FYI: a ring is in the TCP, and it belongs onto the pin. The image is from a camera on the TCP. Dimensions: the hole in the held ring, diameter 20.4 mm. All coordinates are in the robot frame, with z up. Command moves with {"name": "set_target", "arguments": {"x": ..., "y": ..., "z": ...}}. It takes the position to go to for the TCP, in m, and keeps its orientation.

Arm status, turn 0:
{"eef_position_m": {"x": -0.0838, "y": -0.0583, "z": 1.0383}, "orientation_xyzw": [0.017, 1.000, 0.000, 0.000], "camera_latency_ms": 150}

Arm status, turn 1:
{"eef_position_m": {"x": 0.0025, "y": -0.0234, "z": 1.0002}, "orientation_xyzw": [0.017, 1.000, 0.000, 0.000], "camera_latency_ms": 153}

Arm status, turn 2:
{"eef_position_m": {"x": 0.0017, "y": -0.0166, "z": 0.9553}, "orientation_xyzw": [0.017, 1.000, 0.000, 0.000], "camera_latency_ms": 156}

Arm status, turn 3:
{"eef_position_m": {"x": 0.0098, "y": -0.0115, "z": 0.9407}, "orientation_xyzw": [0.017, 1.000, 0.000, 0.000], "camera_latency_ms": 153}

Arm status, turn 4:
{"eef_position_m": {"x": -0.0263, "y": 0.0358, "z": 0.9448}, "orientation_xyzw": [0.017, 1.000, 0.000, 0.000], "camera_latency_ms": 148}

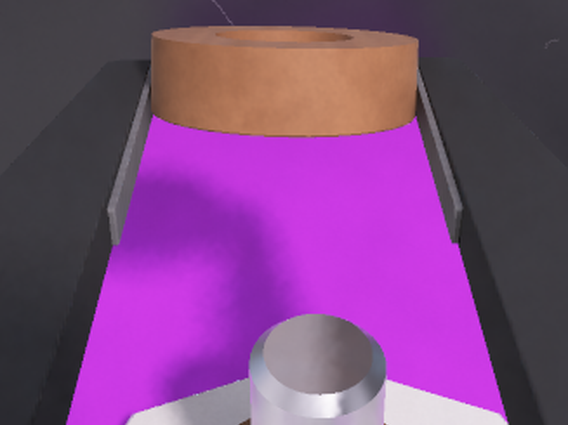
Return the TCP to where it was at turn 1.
{"name": "set_target", "arguments": {"x": 0.0025, "y": -0.0234, "z": 1.0002}}
